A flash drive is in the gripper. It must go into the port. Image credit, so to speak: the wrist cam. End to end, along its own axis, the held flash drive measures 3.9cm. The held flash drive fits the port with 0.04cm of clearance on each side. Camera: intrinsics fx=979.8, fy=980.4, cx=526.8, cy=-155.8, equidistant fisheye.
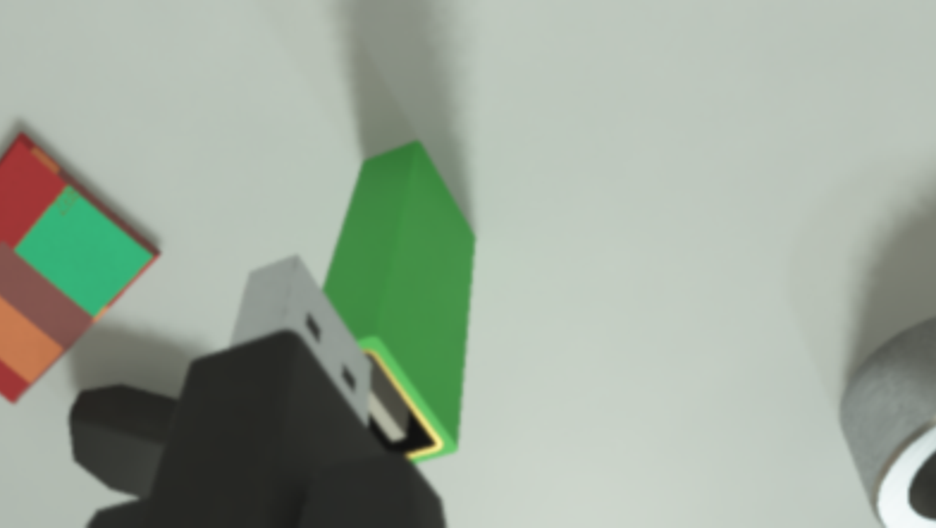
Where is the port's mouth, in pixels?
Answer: (380, 407)
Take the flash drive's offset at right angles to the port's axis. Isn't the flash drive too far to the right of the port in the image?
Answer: No
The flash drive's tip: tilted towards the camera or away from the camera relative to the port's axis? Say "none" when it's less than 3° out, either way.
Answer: away
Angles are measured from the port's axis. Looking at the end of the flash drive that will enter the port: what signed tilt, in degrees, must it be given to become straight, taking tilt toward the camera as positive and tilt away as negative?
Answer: 4°
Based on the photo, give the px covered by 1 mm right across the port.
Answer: 11.4
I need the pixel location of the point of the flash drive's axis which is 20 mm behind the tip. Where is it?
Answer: (284, 498)
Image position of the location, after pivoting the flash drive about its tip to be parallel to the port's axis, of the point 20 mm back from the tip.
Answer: (253, 504)
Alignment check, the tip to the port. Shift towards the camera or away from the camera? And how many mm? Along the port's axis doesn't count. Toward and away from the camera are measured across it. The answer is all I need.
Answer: away, 12 mm
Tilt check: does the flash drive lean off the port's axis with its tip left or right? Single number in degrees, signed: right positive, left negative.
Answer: -5
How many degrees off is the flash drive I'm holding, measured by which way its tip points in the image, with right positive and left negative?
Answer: -5°
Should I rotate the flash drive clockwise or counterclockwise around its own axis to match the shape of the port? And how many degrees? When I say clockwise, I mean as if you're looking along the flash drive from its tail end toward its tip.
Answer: counterclockwise, 1°
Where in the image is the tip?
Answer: (311, 319)
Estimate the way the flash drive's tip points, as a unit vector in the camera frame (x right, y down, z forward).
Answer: [-0.10, -0.14, 0.98]
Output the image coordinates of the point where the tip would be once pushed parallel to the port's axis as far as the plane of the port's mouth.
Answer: (320, 288)
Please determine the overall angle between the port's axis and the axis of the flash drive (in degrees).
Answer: 6°
